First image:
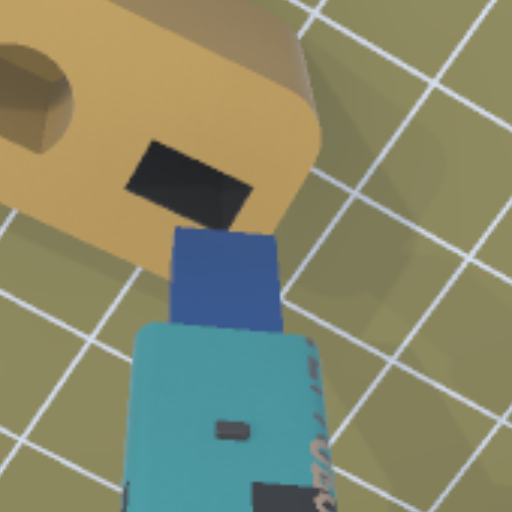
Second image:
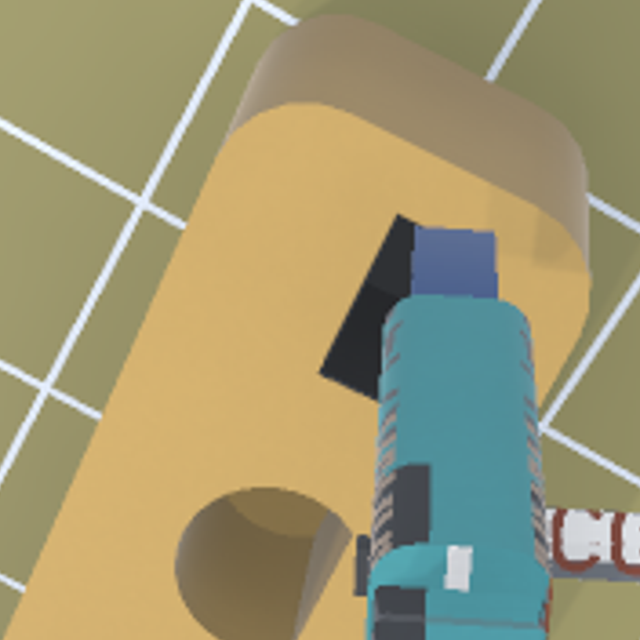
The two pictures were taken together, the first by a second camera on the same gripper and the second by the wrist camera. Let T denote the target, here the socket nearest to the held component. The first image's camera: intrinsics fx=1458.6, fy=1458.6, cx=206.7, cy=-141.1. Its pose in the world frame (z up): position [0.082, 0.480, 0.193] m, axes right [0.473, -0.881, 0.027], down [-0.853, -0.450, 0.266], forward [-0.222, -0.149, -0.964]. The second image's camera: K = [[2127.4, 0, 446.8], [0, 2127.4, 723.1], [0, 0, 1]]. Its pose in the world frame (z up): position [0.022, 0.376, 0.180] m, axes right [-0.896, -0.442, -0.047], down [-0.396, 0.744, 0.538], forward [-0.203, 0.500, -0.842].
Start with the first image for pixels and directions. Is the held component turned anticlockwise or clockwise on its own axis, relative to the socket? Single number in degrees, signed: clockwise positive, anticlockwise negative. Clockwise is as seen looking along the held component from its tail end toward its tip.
-22
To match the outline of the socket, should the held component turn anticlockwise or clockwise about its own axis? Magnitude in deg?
clockwise, 22 degrees
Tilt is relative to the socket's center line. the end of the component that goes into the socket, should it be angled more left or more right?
left
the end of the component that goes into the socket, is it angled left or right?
right
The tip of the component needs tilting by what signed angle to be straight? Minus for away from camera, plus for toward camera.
-3°
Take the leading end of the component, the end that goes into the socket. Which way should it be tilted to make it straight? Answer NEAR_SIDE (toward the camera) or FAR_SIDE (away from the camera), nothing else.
FAR_SIDE
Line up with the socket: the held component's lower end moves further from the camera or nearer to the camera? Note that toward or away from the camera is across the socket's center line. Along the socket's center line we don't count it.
nearer
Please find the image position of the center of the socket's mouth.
(189, 188)
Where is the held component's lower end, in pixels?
(222, 249)
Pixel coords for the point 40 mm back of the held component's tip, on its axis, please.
(226, 484)
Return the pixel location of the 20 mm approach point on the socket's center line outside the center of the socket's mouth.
(191, 273)
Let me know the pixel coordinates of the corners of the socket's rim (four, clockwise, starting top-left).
(153, 141), (251, 187), (224, 234), (126, 188)
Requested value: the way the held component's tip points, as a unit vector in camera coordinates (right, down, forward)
[0.00, -0.31, 0.95]
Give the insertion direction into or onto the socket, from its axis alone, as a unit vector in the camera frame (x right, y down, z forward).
[-0.03, -0.27, 0.96]
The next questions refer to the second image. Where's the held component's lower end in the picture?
(449, 307)
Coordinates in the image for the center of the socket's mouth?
(402, 317)
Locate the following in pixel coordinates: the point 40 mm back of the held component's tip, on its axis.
(449, 584)
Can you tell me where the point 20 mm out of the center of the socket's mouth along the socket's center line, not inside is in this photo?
(383, 426)
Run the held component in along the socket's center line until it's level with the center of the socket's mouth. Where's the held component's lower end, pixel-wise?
(454, 267)
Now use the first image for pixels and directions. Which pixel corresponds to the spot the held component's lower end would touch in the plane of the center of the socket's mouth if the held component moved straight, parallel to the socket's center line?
(220, 216)
